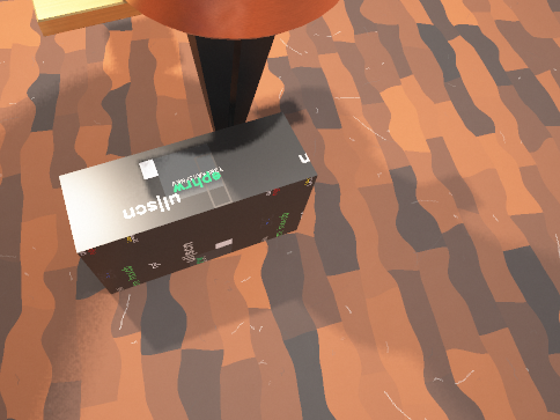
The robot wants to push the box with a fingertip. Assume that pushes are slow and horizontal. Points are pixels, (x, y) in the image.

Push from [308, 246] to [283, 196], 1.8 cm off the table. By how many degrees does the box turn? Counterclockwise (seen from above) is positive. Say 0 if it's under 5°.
16
